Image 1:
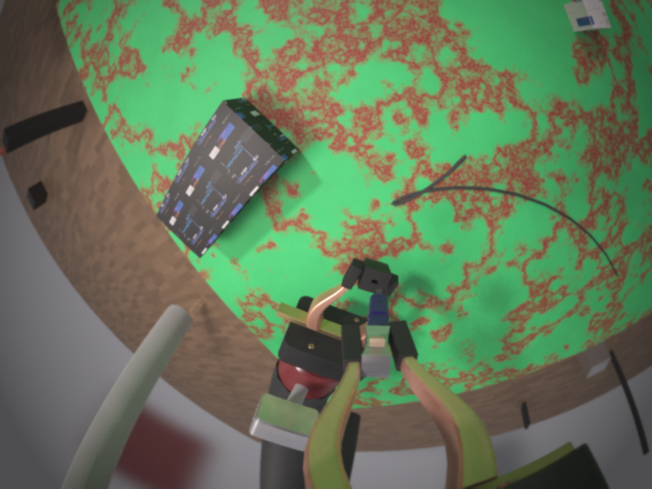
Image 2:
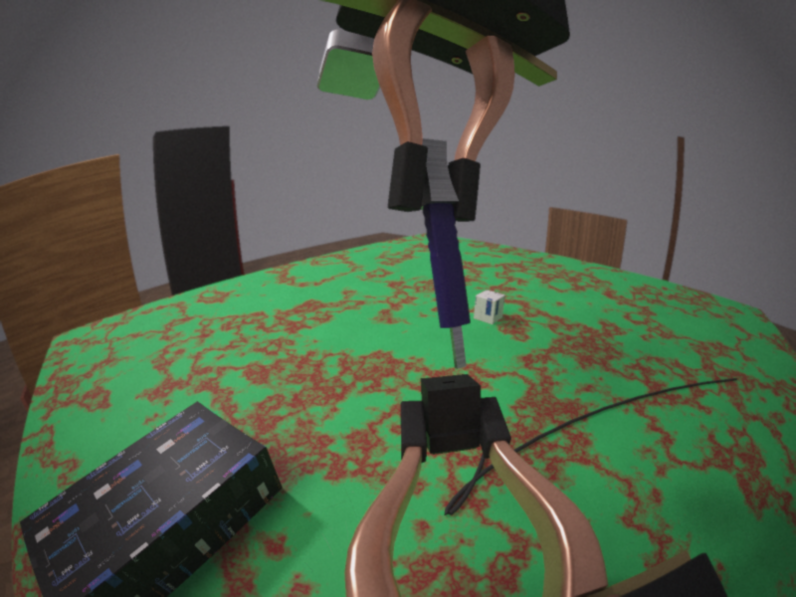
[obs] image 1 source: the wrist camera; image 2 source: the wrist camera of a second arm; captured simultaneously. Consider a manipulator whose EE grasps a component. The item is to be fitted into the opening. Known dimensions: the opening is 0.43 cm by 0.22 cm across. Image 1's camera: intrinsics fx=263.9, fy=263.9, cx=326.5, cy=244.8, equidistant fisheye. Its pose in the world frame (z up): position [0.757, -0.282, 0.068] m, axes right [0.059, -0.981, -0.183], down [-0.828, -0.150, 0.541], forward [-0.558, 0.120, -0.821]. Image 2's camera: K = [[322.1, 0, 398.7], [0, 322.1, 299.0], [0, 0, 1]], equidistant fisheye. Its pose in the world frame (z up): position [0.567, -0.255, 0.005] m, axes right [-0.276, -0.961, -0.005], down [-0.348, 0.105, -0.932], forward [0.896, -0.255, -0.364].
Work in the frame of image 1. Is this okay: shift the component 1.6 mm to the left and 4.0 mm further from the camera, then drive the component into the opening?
No. That move goes the wrong way. Tilt the component's rear end 5° to the right and 3° further from the camera, pivoting on its tip. Turn it 19° clockwise, as seen from its rear end. Shift the component 1.6 mm to the left and 4.0 mm nearer to the camera. Then guide it straight in.

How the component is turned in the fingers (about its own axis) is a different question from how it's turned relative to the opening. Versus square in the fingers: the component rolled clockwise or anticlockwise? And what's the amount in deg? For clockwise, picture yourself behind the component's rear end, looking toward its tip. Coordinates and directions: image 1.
Can't tell exactly from this view: somewhere between 20° clockwise and 10° anticlockwise. I'd look again from closer, or from another side.
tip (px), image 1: [379, 290]
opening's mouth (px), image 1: [374, 281]
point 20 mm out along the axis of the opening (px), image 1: [377, 294]
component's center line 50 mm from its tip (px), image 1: [377, 331]
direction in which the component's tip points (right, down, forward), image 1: [0.20, -0.21, 0.96]
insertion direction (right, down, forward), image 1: [0.11, -0.24, 0.97]
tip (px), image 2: [460, 367]
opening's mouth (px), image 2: [449, 381]
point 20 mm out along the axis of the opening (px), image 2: [447, 323]
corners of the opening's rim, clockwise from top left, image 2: [442, 381], [454, 380], [456, 382], [443, 383]
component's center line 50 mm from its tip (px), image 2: [439, 216]
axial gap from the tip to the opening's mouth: 5.5 mm
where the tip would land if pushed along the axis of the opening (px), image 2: [460, 382]
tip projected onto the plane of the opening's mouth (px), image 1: [378, 287]
